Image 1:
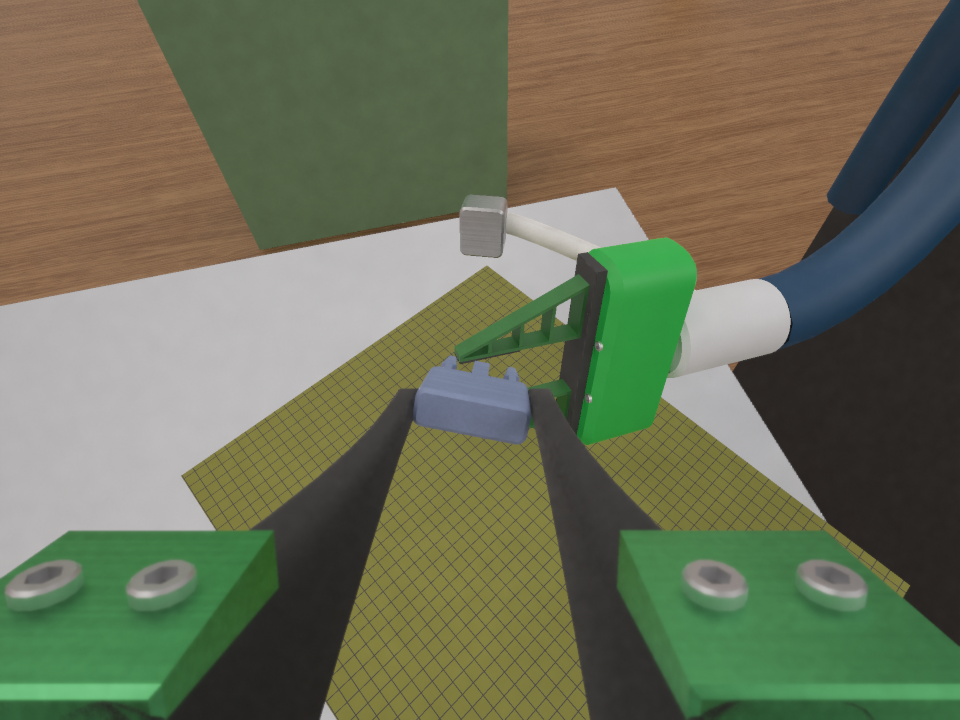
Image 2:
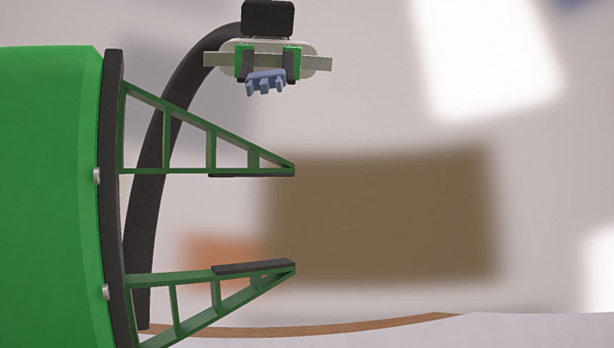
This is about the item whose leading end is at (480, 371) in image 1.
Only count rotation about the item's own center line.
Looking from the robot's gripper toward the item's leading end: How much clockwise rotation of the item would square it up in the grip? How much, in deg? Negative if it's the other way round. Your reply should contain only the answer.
-11

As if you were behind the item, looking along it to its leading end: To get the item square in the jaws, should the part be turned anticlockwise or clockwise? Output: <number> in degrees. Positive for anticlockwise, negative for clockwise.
11

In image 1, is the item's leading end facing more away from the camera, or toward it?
Away
